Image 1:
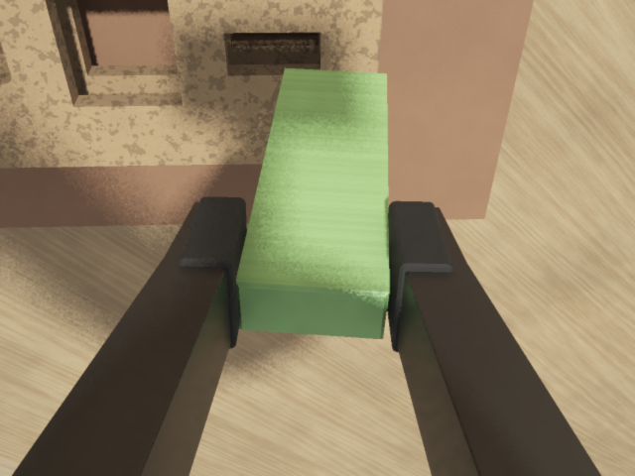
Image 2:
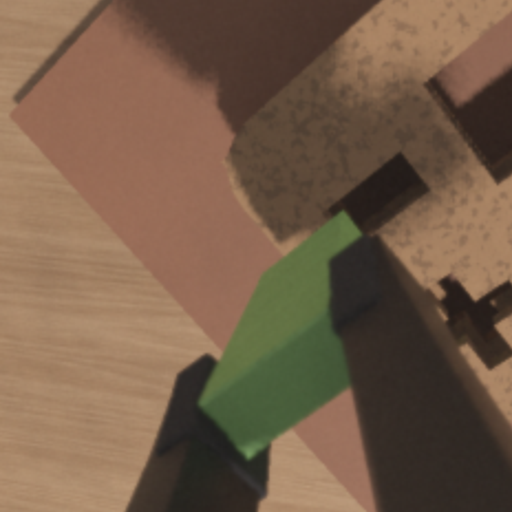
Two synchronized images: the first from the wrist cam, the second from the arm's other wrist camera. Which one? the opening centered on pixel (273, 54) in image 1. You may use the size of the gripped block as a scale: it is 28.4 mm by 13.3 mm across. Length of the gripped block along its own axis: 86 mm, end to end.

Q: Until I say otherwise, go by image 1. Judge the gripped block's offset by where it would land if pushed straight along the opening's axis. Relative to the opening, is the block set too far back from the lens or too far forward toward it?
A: Too far back from the lens, 1 mm.
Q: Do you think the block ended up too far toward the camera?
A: No
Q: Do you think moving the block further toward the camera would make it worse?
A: No
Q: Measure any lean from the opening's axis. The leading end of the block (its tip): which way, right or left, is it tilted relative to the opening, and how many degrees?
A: Right, 6°
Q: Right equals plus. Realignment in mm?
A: -18 mm
